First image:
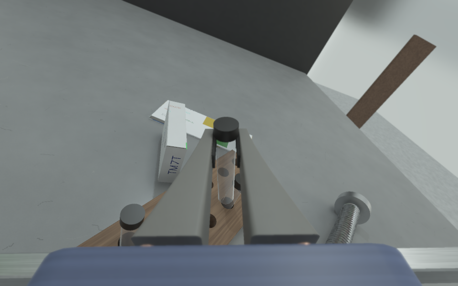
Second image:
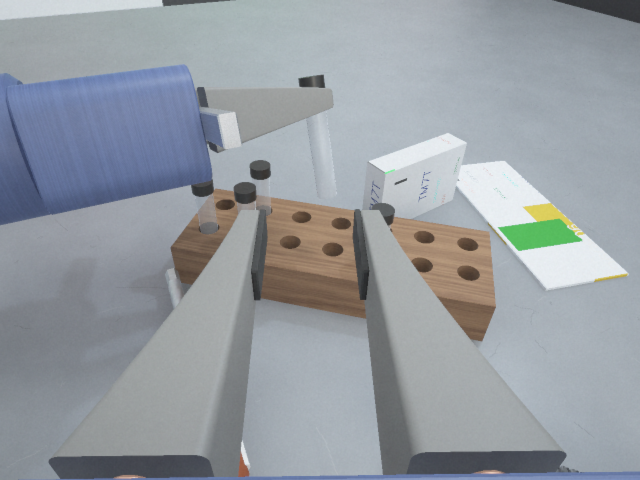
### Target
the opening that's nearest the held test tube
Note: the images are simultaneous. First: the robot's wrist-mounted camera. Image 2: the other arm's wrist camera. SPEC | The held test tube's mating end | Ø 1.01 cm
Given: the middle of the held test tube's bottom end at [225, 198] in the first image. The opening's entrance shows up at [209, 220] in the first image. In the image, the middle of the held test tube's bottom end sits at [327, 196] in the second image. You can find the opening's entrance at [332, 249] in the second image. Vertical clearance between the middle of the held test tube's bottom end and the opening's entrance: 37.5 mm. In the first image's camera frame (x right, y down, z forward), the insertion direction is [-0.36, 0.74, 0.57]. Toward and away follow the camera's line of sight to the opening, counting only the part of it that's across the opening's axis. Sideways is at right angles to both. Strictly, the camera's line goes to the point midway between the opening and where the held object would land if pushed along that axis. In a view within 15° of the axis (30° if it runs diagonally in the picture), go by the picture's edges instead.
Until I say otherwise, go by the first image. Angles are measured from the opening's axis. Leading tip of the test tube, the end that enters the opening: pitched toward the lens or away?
Away
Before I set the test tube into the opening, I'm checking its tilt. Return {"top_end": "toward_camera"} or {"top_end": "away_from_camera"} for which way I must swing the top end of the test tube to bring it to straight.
{"top_end": "away_from_camera"}
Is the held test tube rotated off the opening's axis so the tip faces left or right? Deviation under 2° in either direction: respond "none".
Right
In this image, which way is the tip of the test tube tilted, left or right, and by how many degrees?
Right, 17.5 degrees
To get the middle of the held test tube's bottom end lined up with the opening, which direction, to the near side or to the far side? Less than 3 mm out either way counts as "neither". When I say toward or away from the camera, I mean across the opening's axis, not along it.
Far side
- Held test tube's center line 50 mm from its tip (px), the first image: [226, 137]
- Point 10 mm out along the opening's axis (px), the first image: [213, 213]
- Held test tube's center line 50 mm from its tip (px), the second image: [313, 95]
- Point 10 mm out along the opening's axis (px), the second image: [333, 235]
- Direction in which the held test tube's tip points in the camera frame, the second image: [0.14, 0.92, 0.37]
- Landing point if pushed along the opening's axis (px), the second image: [324, 251]
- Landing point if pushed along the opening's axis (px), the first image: [208, 226]
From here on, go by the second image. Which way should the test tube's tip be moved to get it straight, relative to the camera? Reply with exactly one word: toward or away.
away
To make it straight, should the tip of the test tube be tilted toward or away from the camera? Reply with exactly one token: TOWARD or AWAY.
AWAY
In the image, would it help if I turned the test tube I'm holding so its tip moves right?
No
